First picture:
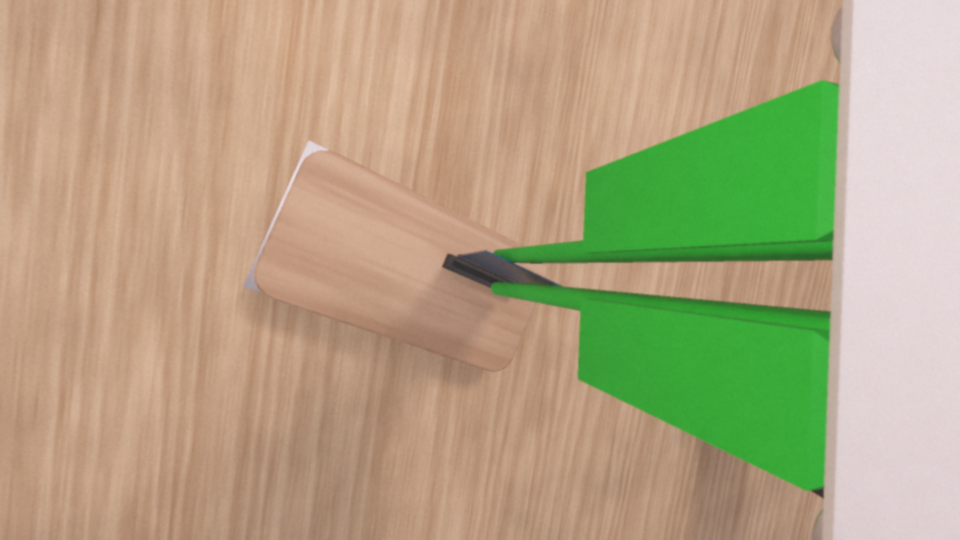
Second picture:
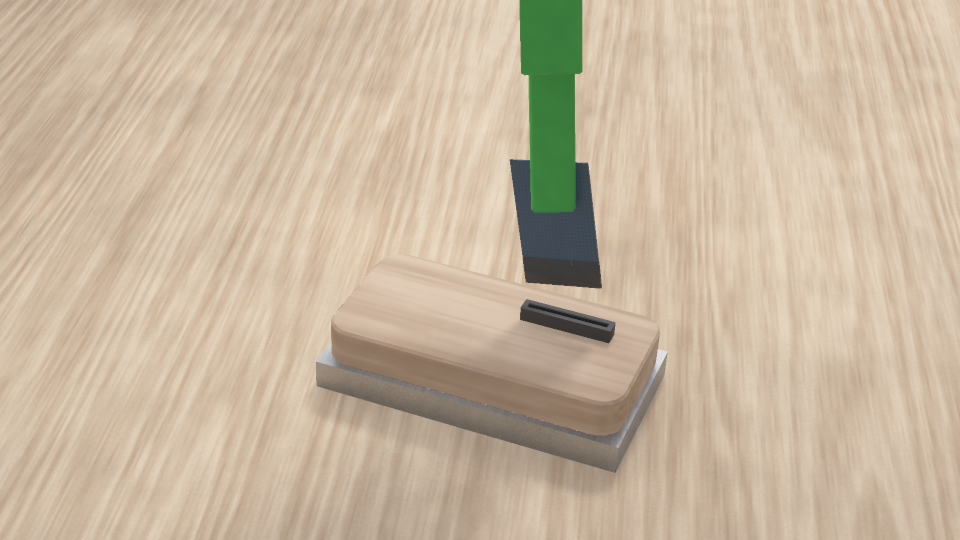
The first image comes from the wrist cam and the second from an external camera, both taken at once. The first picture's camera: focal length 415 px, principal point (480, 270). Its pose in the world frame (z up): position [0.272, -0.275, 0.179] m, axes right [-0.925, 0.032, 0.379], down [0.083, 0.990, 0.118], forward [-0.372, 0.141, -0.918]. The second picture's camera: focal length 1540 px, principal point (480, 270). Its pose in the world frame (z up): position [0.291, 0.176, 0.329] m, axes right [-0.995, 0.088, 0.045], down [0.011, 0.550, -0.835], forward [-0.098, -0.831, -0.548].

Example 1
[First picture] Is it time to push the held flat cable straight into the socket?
Not yet. Swing the held flat cable's rear end 3° toward the bottom of the picture and 11° away from the viewer, pivoting on its leading end. Shift the held flat cable 2.8 mm toward the bottom of the picture and 3.0 mm away from the viewer. Then slide it straight in.
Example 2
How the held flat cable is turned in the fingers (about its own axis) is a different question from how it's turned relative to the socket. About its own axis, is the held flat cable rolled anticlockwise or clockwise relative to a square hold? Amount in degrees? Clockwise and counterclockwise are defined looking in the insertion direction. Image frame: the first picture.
Clockwise, 22°
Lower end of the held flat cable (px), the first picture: (490, 271)
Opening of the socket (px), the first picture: (484, 277)
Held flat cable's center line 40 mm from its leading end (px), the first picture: (524, 272)
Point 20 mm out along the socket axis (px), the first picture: (506, 284)
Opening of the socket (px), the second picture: (567, 315)
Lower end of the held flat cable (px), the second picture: (563, 284)
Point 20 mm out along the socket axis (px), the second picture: (572, 265)
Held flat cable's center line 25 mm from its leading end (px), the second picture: (555, 218)
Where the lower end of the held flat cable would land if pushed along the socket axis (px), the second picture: (561, 308)
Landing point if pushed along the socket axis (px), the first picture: (479, 268)
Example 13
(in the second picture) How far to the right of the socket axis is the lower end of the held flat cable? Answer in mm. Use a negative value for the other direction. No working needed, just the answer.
-2.4
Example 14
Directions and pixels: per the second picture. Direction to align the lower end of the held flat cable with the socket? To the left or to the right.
Right
